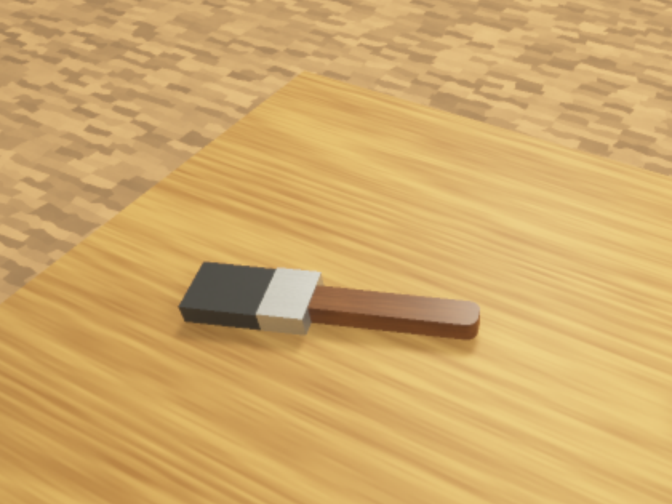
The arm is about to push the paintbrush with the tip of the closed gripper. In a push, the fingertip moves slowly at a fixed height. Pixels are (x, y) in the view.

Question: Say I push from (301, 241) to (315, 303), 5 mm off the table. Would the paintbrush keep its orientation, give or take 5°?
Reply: Yes.
